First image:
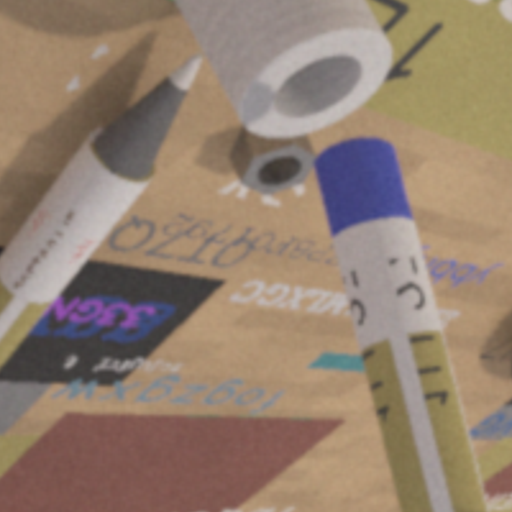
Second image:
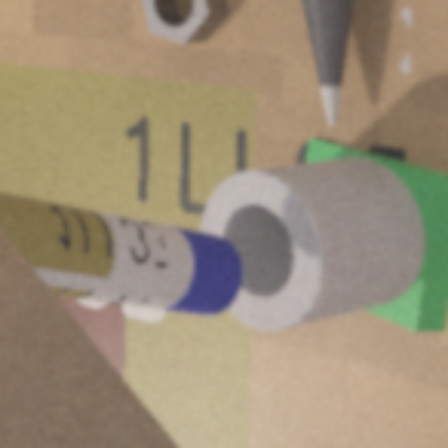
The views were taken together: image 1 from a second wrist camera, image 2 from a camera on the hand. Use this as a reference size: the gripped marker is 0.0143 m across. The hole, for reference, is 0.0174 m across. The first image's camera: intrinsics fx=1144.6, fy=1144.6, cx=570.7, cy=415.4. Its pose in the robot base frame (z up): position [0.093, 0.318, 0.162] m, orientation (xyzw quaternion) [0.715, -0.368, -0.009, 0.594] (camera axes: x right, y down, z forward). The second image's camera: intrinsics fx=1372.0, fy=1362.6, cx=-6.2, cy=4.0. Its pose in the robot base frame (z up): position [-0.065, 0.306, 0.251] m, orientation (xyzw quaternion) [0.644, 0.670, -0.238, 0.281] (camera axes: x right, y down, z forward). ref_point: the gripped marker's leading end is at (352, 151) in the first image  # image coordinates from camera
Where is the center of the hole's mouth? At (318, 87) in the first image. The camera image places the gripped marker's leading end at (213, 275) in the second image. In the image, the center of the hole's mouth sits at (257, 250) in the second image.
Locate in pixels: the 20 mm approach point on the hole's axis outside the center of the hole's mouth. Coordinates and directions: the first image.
(370, 179)
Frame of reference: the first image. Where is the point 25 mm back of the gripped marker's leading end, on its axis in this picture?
(388, 288)
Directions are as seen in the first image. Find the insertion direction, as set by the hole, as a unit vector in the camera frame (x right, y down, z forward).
[-0.49, -0.86, 0.15]
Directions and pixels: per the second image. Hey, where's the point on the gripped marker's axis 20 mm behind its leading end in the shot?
(140, 263)
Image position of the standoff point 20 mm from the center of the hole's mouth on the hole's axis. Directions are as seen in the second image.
(181, 264)
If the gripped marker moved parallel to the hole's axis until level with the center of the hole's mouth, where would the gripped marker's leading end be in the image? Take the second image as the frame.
(271, 263)
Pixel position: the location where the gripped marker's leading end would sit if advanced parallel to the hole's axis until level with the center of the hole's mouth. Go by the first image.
(311, 78)
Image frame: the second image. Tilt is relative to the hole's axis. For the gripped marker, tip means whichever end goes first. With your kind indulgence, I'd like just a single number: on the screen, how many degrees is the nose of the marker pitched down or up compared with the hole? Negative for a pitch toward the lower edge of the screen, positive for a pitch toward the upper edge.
-12.4°
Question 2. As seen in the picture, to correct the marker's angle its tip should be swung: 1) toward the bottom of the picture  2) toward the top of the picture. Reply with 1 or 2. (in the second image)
2
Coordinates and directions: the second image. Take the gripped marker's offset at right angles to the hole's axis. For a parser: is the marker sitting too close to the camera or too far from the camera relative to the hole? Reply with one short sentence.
It is too close to the camera.
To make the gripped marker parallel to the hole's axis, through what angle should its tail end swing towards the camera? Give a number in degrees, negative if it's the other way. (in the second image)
-8.8
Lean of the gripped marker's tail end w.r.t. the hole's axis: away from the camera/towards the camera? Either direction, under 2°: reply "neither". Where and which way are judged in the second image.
Towards
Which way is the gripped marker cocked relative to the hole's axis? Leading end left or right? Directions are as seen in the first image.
Right
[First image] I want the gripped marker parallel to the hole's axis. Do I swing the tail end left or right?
Right
